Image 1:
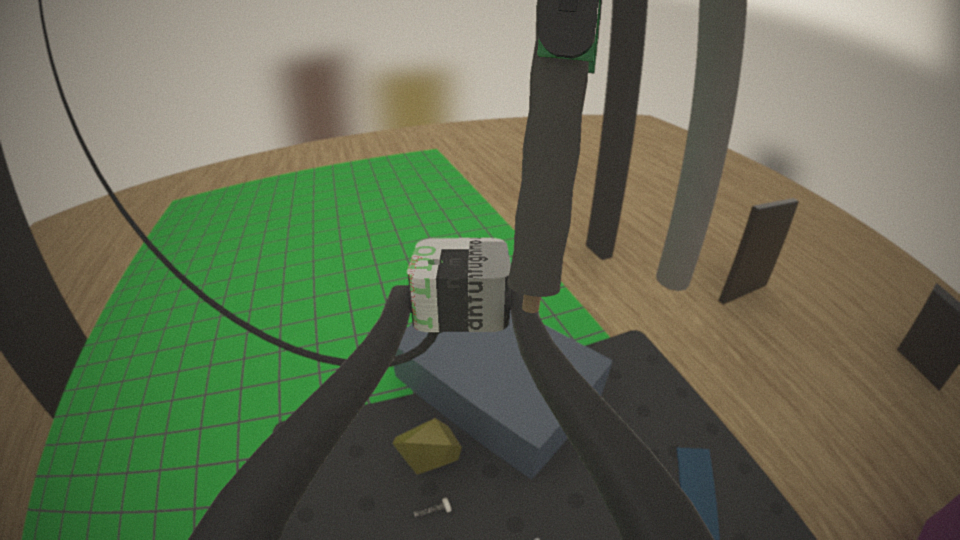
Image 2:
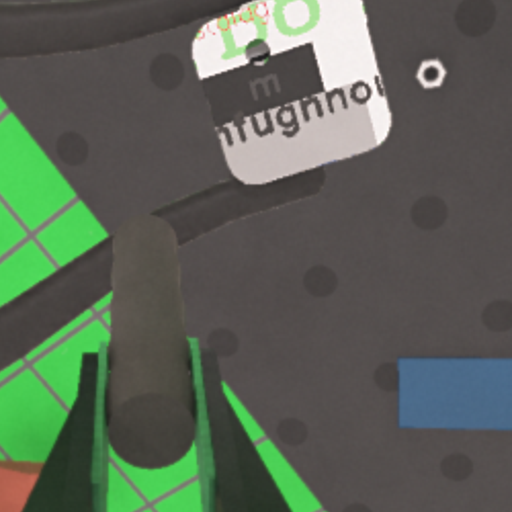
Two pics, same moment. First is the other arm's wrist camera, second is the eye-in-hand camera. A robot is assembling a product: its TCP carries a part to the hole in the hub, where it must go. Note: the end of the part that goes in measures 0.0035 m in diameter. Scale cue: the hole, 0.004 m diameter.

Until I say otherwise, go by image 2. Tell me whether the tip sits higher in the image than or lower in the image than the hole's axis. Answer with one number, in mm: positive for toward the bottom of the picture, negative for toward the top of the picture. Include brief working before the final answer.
Tip at [144, 235], hole at [257, 52]
Gap along the axis ≈ 1.3 mm
Pushed straight in, it lands at [145, 233]
Its miss has a component of 182.6 px toward the bottom of the picture
Scale that way ≈ 6.15 px/mm
Offset = 182.6 / 6.15 = 29.7 mm
=> +29.7
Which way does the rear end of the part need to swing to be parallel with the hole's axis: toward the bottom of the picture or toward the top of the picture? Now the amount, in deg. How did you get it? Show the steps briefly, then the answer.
Tip at [144, 235]
50 mm back along its center line: [149, 365]
If it were straight, that would be at [94, 347]
The difference has a component of 16.9 px toward the bottom of the picture
At about 7.24 px/mm, that's 16.9 / 7.24 = 2.3 mm
Its rear end leans asin(2.3 / 50) = 3° that way, so its tip points toward the top of the picture
=> 3 degrees up
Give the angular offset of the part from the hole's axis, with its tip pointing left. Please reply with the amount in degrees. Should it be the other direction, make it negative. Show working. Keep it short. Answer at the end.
Tip at [144, 235]
50 mm back along its center line: [149, 365]
If it were straight, that would be at [94, 347]
The difference has a component of 54.1 px right
At about 7.78 px/mm, that's 54.1 / 7.78 = 7.0 mm
Its rear end leans asin(7.0 / 50) = 8° that way, so its tip points left
=> +8
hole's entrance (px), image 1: [435, 261]
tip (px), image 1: [530, 309]
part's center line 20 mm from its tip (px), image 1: [543, 214]
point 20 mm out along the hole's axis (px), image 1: [431, 188]
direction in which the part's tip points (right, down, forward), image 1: [-0.09, 0.94, 0.32]
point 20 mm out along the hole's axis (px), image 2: [252, 70]
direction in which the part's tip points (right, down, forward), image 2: [-0.05, -0.48, 0.88]
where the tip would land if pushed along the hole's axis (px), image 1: [530, 314]
